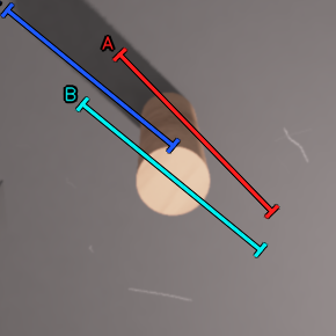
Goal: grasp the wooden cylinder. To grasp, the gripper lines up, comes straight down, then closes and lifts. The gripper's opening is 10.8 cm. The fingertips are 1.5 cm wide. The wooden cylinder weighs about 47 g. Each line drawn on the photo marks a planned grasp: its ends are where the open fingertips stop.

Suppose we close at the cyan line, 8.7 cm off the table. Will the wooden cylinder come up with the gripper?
Yes
